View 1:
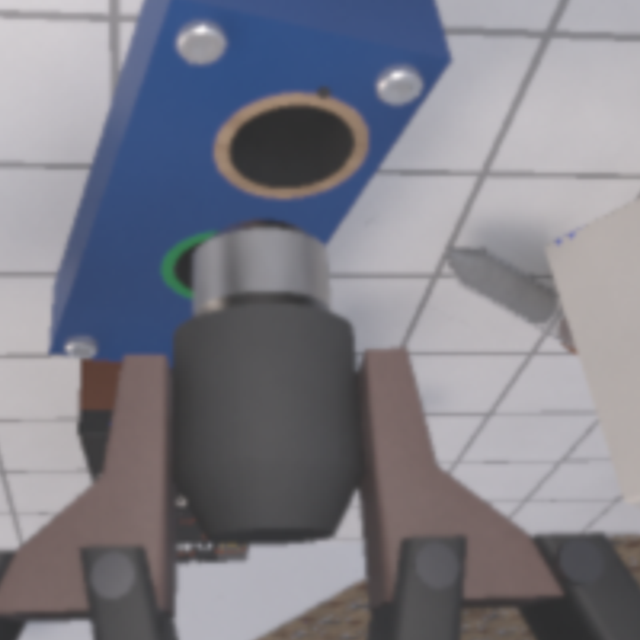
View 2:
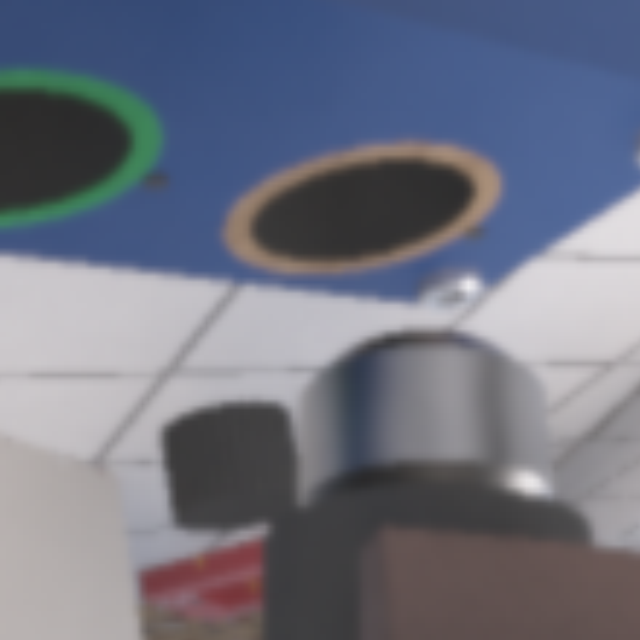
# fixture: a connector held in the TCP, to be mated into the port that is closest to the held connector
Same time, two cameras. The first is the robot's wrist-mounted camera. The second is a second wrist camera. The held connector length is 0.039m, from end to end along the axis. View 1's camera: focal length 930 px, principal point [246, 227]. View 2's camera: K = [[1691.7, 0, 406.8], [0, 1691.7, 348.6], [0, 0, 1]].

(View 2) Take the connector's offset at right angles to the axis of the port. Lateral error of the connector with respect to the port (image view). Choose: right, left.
Right
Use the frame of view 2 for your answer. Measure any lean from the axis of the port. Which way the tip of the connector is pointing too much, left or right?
It points too much to the right.
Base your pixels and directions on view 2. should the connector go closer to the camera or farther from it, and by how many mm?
farther from the camera, 6 mm
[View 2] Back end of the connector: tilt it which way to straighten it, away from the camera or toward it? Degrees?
Away from the camera, 6.3°
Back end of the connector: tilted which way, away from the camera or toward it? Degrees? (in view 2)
Toward the camera, 6.3°
